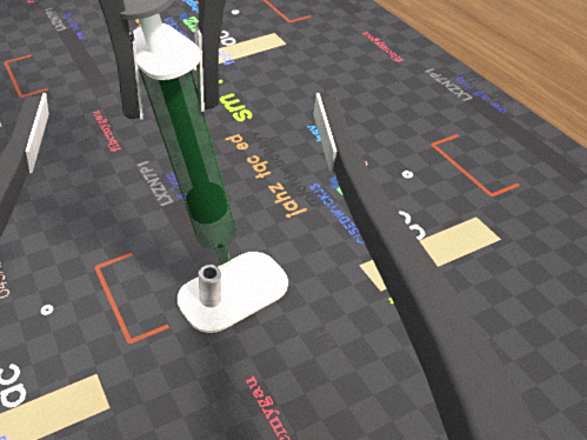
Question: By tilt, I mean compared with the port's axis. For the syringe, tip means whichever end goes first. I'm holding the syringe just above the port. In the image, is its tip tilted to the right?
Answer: Yes
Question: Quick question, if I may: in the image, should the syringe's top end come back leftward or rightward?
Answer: It should come back 11° rightward.
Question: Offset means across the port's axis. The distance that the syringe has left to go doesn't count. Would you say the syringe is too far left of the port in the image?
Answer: No
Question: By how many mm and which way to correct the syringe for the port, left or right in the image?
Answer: 5.3 mm left
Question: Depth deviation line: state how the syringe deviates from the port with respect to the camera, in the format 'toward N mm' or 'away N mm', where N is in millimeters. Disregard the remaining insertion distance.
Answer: away 2.2 mm
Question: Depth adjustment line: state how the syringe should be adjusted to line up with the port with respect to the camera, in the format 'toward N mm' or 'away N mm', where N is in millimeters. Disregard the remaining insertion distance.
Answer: toward 2.2 mm
